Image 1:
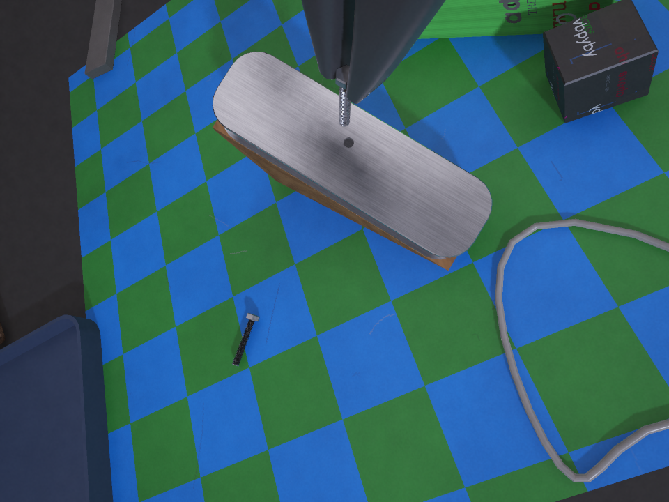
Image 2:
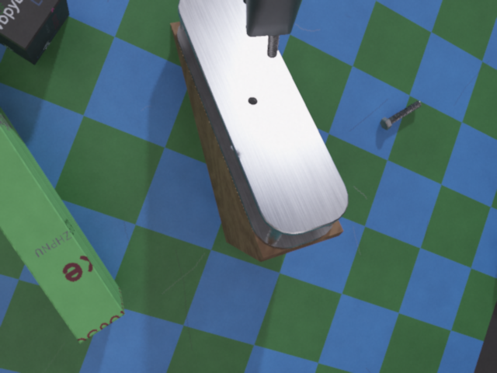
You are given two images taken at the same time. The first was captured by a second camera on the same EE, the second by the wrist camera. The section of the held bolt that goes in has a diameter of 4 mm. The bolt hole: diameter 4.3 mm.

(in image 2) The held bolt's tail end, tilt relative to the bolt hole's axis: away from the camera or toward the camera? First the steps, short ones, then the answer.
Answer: If it were straight, the held bolt would be seen about 43° from end-on
It's seen about 32° from end-on
Its tail end leans 43 - 32 = 11° toward the camera, so its tip points away from the camera
Answer: toward
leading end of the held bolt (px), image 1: [344, 121]
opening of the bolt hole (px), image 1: [348, 142]
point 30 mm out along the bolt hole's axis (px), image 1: [349, 117]
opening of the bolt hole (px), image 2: [252, 100]
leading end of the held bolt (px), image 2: [272, 53]
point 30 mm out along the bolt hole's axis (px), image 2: [266, 51]
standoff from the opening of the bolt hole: 29.2 mm
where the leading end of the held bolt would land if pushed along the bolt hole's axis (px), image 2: [258, 101]
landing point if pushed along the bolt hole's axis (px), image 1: [344, 145]
